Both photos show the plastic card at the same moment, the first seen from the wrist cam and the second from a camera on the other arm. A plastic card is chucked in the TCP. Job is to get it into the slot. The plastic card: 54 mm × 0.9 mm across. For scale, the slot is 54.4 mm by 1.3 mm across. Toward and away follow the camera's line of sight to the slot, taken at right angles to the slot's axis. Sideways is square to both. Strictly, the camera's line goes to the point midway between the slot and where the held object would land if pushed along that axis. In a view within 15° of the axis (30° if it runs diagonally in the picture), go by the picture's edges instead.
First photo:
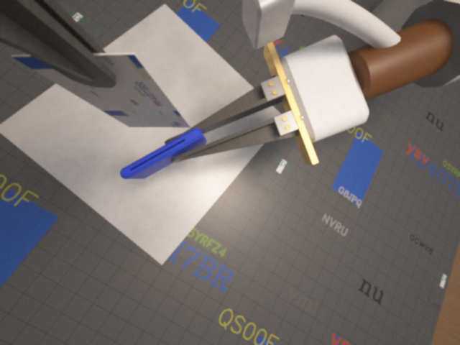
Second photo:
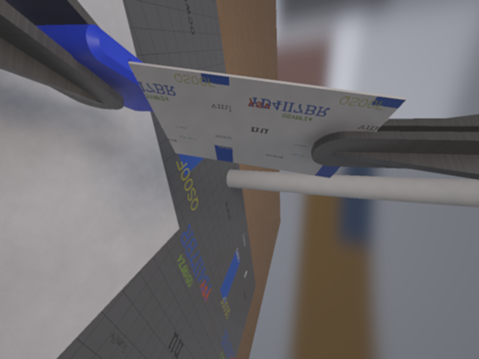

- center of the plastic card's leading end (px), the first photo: [159, 126]
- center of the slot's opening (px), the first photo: [157, 154]
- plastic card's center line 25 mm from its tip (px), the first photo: [145, 114]
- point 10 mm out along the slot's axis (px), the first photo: [152, 153]
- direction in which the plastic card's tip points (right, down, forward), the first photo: [0.07, 0.11, 0.99]
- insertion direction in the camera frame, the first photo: [0.00, 0.03, 1.00]
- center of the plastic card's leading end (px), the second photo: [158, 119]
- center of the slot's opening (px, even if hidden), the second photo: [164, 87]
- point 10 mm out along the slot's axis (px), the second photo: [183, 87]
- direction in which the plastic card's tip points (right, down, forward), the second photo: [-0.98, -0.16, 0.07]
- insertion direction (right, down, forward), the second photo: [-0.99, -0.06, 0.10]
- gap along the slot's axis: 4.8 mm
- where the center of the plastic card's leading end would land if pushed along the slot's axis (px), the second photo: [148, 119]
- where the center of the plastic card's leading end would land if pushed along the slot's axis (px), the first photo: [161, 128]

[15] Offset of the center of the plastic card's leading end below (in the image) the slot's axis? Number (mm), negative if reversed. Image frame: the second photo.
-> +14.3

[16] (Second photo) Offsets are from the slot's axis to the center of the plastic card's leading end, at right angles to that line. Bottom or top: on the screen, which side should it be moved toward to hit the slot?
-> top

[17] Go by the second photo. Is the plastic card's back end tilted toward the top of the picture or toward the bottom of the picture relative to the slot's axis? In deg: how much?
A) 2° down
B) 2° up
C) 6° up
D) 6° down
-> D

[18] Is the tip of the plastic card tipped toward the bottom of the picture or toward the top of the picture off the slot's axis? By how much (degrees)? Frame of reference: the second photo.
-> 6° up

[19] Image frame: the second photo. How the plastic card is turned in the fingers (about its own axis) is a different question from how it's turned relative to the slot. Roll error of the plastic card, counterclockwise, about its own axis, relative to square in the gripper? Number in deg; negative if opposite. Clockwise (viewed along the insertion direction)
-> 0

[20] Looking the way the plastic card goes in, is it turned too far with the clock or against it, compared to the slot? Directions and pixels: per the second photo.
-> With it

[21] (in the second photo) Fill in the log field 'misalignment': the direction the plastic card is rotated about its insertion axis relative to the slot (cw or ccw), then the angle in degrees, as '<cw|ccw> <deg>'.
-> cw 31

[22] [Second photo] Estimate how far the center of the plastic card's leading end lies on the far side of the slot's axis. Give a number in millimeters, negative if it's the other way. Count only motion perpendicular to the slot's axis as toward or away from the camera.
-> -18.9

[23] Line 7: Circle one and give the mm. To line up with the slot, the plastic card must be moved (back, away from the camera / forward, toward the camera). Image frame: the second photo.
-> Back, away from the camera, 18.9 mm

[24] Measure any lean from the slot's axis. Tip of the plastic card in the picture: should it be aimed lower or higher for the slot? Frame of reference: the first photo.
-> higher

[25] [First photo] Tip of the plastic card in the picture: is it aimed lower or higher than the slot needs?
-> lower
